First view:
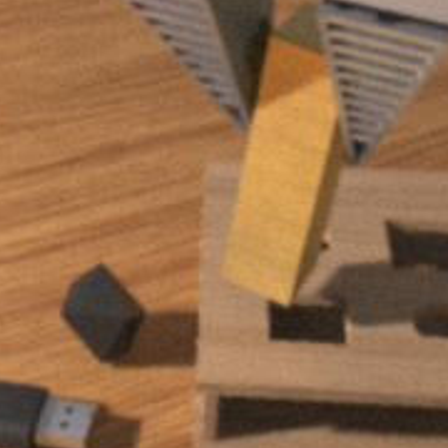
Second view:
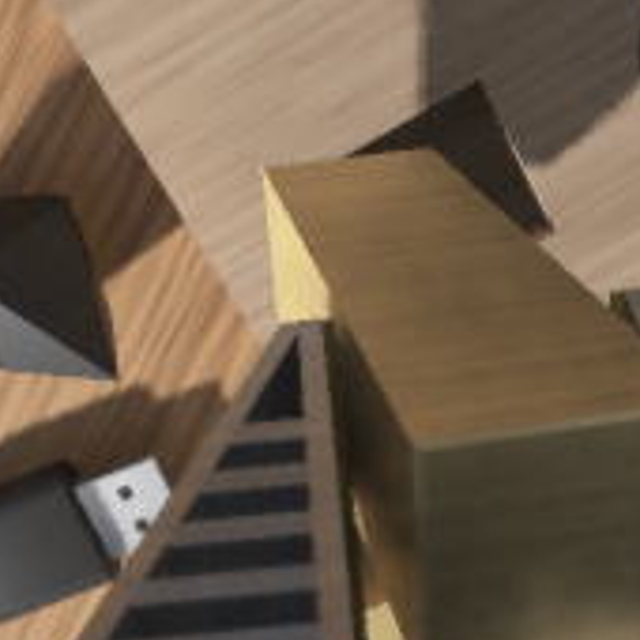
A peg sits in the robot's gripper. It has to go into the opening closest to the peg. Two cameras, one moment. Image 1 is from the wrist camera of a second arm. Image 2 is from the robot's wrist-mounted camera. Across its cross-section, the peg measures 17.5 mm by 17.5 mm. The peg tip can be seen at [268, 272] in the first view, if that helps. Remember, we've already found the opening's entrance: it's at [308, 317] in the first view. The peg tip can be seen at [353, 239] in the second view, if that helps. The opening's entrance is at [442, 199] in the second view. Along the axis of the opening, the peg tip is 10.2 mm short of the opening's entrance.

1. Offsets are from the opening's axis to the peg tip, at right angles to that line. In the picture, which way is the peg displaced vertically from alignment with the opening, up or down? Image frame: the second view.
Down

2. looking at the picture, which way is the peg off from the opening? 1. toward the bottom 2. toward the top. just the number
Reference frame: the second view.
1

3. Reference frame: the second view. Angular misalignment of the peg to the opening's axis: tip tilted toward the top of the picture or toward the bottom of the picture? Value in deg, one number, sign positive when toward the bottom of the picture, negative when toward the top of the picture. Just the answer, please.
-2

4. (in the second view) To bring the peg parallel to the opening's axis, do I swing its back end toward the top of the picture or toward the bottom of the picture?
up

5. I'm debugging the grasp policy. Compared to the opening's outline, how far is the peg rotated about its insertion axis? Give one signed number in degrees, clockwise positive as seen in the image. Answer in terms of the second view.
25°

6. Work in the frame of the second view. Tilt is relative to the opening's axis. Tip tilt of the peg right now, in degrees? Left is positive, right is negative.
+8°

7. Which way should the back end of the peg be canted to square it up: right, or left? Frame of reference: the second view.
It should be canted left.
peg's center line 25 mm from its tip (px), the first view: [288, 191]
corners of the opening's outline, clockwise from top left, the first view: [267, 291], [345, 295], [350, 345], [268, 340]
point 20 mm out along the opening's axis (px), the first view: [316, 249]
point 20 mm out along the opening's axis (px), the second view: [466, 243]
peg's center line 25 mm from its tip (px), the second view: [405, 318]
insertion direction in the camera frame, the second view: [-0.06, -0.39, 0.92]
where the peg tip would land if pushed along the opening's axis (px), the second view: [348, 217]
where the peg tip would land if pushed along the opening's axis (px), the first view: [265, 306]

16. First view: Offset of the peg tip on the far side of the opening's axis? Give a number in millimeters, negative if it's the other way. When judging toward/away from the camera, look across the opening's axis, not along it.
2

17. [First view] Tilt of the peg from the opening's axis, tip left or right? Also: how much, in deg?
6° left

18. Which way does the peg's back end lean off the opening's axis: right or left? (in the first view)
right
